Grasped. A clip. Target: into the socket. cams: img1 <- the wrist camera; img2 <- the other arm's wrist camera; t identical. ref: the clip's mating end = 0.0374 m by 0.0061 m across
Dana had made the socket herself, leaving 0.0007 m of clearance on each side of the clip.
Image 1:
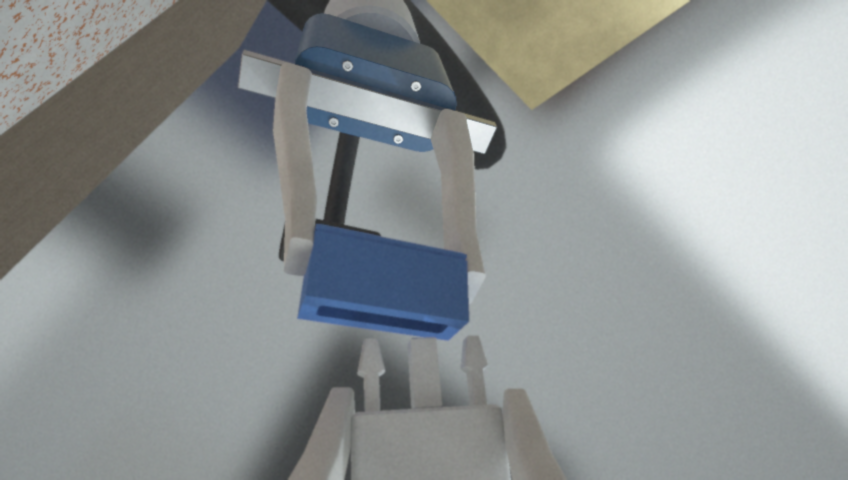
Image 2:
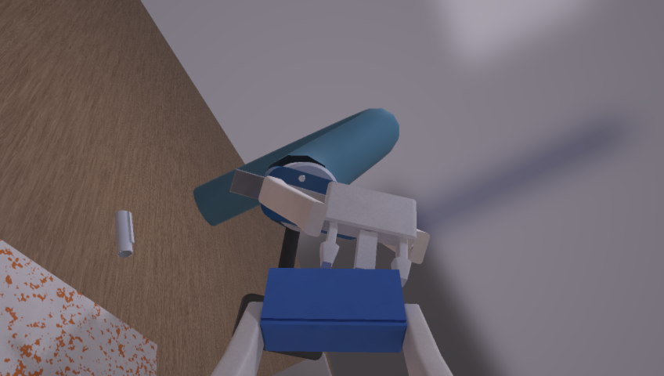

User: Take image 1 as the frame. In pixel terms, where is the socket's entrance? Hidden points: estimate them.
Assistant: (383, 320)

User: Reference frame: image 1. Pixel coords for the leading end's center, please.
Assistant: (421, 339)

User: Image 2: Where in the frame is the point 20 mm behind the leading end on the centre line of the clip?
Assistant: (367, 234)

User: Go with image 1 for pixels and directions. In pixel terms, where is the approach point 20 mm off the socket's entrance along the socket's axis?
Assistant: (379, 388)

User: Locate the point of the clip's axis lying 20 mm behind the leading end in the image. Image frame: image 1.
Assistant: (426, 410)

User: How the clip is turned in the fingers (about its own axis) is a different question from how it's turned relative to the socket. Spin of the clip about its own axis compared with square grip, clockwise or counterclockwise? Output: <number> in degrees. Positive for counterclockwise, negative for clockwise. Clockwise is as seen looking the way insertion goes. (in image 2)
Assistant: -11

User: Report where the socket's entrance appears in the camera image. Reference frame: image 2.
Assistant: (334, 282)

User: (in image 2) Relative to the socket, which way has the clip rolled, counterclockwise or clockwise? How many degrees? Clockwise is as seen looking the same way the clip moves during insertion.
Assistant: Counterclockwise, 10°

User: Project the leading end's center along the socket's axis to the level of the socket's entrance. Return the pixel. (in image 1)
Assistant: (421, 324)

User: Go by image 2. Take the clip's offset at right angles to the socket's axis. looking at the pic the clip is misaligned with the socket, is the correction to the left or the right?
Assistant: to the left

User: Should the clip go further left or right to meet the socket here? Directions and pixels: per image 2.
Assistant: left

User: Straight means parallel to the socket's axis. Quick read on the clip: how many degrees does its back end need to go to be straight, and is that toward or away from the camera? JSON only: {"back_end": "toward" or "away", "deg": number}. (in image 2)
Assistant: {"back_end": "away", "deg": 5}

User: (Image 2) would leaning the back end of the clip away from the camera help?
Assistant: yes

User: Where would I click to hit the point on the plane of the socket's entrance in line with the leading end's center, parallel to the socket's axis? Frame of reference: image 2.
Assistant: (364, 284)

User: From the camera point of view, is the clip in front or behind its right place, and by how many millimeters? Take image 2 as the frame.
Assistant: Behind, 2 mm

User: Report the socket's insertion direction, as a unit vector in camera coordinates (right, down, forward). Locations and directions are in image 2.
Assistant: [-0.01, 0.65, -0.76]

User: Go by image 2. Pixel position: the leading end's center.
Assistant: (363, 274)

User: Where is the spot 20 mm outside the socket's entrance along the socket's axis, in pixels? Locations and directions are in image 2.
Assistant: (334, 242)

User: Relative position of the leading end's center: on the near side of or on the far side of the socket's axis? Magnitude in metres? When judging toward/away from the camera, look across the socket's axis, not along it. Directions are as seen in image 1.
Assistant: Far side, 0.002 m
